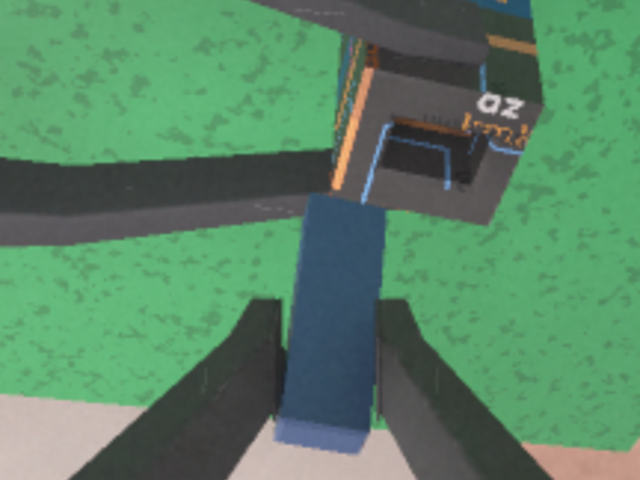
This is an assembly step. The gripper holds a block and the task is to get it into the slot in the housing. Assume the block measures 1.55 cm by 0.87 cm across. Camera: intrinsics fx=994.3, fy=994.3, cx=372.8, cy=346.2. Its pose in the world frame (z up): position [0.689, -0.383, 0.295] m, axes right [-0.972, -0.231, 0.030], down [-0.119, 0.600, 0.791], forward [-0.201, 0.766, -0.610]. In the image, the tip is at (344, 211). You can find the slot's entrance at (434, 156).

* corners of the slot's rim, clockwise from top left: (395, 120), (492, 140), (471, 189), (379, 171)
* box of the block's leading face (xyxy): [307, 192, 382, 229]
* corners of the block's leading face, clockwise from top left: (313, 192), (382, 207), (374, 229), (307, 215)
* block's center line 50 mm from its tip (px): (321, 433)
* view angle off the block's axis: 50°
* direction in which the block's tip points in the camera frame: [0.07, -0.84, 0.54]
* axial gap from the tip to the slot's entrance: 19.8 mm
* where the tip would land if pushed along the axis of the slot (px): (348, 146)
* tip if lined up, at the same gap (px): (436, 221)
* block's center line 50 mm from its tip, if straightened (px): (333, 418)
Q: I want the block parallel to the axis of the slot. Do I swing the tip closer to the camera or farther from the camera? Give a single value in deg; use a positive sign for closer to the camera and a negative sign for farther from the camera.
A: -6
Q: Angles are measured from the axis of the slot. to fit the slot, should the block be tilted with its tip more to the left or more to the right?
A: left
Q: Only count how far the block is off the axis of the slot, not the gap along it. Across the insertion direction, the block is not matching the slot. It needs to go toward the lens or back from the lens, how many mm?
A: Back from the lens, 2.4 mm.
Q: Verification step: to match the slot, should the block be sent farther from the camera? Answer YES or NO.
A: YES
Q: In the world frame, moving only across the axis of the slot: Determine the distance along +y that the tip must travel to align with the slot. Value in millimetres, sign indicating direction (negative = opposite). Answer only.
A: -2.0
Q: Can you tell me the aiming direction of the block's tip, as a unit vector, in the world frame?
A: [-0.07, -0.11, -0.99]
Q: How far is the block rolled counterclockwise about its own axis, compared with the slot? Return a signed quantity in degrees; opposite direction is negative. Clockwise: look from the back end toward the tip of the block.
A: 0
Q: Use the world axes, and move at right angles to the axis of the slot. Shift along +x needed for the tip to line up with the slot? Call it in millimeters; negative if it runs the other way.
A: -18.4
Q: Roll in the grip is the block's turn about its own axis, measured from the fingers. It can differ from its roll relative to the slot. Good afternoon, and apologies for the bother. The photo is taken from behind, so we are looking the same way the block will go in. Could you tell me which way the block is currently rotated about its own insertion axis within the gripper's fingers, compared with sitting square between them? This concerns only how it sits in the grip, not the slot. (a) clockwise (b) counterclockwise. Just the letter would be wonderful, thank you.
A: a
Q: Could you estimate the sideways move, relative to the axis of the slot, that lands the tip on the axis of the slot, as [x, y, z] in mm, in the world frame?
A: [-18.4, -2.0, 1.0]
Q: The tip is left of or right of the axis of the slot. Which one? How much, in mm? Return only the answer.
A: left, 18.4 mm
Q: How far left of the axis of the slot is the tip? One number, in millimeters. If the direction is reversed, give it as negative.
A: +18.4
